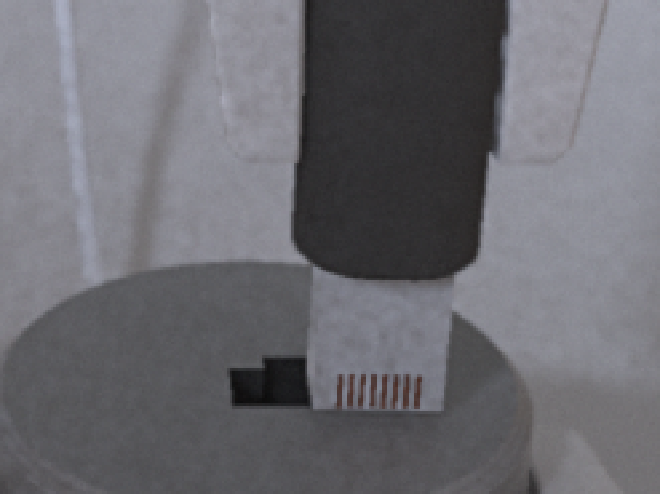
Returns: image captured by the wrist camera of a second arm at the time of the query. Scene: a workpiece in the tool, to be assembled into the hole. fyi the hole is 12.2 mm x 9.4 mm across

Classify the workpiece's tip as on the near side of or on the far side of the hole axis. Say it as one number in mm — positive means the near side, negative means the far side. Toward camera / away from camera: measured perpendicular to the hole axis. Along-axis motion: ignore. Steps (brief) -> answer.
Tip at (372,391), hole at (295,387)
Gap along the axis ≈ 1.2 mm
Pushed straight in, it lands at (372,402)
Its miss has a component of 11.0 px to the near side
Scale that way ≈ 5.52 px/mm
Offset = 11.0 / 5.52 = 2.0 mm
=> 2.0

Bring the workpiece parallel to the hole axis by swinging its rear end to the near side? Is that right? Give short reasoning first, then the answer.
Tip at (372,391)
30 mm back along its center line: (396,89)
If it were straight, that would be at (387,80)
The difference has a component of 7.3 px to the near side
At about 3.79 px/mm, that's 7.3 / 3.79 = 1.9 mm
Its rear end leans asin(1.9 / 30) = 4° that way, so its tip points to the far side
=> No

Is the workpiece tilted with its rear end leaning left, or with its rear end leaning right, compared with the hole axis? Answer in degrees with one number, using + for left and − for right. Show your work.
Tip at (372,391)
30 mm back along its center line: (396,89)
If it were straight, that would be at (387,80)
The difference has a component of 8.8 px right
At about 11.78 px/mm, that's 8.8 / 11.78 = 0.7 mm
Its rear end leans asin(0.7 / 30) = 1° that way, so its tip points left
=> -1

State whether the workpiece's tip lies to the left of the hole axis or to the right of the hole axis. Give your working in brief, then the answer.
Tip at (372,391), hole at (295,387)
Gap along the axis ≈ 1.2 mm
Pushed straight in, it lands at (372,402)
Its miss has a component of 77.2 px right
Scale that way ≈ 10.86 px/mm
Offset = 77.2 / 10.86 = 7.1 mm
=> Right

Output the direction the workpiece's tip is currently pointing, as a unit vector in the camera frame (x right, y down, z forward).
[-0.03, 0.94, 0.35]
